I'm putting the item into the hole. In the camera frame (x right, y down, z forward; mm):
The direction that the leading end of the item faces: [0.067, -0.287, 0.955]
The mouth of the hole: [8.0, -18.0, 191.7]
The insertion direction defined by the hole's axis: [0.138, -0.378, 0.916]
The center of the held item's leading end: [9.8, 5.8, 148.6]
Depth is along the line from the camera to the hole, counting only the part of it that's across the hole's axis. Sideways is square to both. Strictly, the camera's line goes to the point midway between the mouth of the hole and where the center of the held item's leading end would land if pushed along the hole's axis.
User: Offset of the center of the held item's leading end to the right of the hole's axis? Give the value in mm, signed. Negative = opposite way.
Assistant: 9.6
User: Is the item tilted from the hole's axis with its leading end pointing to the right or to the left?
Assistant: Left
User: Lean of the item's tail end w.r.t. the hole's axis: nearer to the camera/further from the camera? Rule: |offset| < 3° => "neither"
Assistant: Nearer
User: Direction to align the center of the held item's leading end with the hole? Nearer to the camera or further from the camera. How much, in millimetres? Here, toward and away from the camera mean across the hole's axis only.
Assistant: Nearer, 3.6 mm
